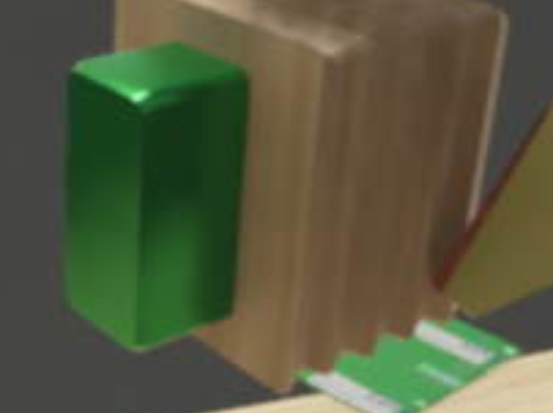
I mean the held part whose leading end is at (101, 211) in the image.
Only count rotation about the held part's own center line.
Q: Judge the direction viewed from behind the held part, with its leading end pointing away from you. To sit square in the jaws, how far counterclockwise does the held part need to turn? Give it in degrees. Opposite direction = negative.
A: +22

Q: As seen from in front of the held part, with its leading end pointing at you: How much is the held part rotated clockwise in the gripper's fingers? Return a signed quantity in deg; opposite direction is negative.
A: -22
